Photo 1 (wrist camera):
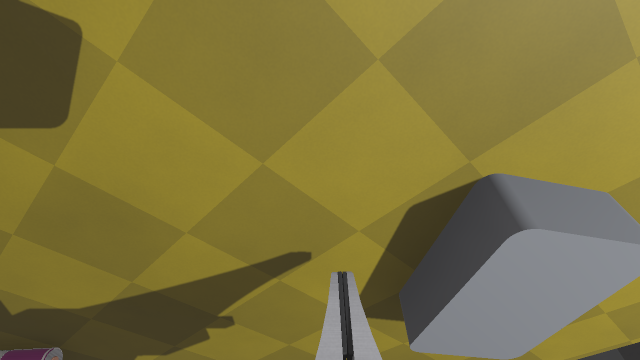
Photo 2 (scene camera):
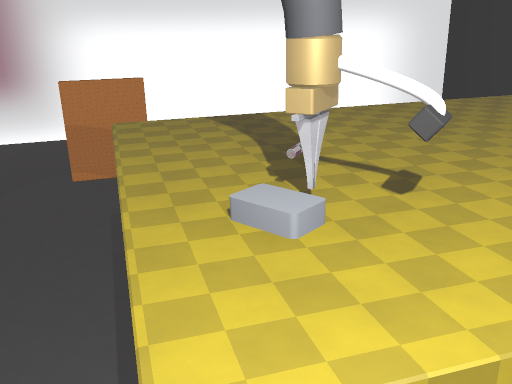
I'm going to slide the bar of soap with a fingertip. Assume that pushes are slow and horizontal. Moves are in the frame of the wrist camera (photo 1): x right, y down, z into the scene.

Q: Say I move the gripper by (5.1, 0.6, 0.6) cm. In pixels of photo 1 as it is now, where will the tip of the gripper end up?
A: (470, 287)

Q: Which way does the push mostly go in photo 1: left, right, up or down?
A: right

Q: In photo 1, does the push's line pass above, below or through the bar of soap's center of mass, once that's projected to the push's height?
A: Through it

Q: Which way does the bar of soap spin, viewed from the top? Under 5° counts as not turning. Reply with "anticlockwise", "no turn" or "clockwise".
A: no turn

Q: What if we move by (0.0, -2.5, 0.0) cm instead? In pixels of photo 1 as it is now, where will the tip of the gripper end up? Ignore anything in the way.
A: (341, 209)

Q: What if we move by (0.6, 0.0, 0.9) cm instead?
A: (353, 268)
